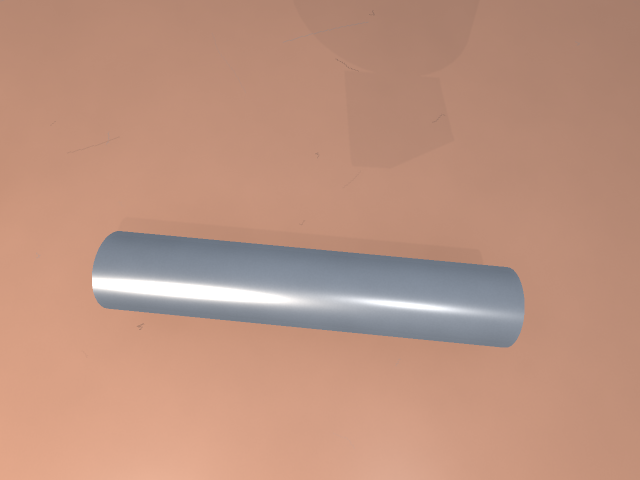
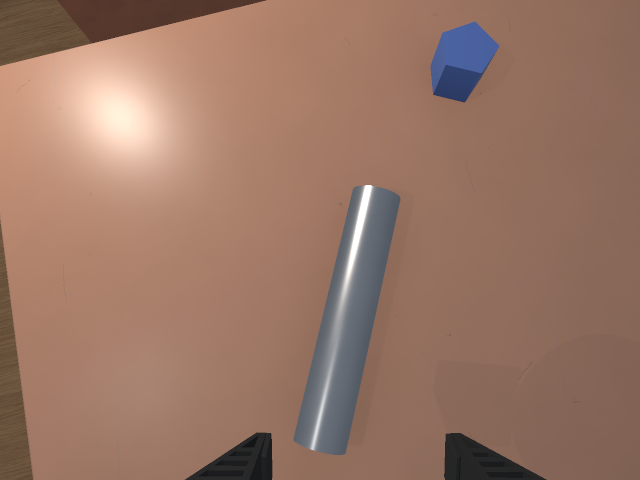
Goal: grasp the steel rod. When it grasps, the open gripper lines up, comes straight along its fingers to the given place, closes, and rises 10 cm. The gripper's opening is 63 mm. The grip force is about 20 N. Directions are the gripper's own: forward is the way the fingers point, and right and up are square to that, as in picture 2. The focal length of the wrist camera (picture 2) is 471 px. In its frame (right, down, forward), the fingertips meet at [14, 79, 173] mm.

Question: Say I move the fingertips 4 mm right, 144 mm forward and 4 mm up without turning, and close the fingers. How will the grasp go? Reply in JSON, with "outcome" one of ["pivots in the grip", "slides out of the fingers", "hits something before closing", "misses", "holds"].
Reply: {"outcome": "slides out of the fingers"}
